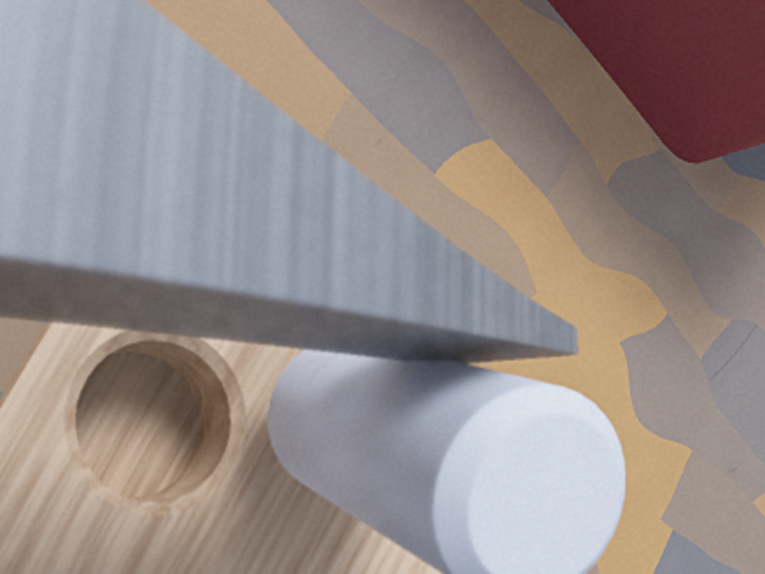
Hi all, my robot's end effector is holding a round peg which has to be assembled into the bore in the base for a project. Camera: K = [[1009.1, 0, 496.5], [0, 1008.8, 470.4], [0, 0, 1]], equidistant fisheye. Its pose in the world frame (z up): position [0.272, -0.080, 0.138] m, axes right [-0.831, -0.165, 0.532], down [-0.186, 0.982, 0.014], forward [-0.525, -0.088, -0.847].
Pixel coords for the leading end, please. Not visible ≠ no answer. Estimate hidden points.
(336, 412)
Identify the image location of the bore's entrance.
(157, 420)
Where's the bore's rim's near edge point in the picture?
(77, 430)
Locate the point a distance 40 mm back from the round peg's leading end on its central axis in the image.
(506, 485)
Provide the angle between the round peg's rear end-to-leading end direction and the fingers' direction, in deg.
67°
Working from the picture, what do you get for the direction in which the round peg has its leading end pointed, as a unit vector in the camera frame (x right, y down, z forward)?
[-0.50, -0.21, 0.84]
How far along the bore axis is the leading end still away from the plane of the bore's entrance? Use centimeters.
Unclear from nearly end-on: roughly 0.2 to 1.5 cm. A side view would settle it.
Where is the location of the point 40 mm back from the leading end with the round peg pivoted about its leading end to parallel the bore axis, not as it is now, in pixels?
(519, 396)
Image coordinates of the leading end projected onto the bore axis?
(172, 418)
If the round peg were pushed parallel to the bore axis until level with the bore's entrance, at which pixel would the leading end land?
(312, 415)
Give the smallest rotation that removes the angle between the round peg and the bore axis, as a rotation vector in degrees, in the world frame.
[11, 1, 0]
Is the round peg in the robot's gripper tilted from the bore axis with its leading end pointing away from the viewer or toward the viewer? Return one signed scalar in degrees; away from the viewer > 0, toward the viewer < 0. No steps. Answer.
3
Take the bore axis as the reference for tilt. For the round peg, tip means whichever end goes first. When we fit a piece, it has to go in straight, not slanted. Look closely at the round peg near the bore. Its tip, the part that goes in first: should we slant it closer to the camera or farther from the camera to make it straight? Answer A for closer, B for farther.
A
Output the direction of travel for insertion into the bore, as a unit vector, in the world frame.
[0.00, 0.00, -1.00]
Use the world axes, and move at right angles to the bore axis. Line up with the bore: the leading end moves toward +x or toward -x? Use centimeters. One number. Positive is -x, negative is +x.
-2.0
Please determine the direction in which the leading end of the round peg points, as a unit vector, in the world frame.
[0.02, -0.19, -0.98]
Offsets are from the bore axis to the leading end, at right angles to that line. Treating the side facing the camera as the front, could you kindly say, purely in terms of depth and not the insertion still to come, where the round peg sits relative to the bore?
Behind it
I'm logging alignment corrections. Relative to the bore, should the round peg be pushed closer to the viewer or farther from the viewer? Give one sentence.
It should be pushed closer to the viewer.
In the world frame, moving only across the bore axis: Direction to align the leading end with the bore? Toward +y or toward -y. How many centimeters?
+y, 0.5 cm
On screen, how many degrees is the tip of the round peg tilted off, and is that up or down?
11°, up
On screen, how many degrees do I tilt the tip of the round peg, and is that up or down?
11°, down
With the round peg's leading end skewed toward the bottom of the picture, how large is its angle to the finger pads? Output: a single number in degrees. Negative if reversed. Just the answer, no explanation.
-12
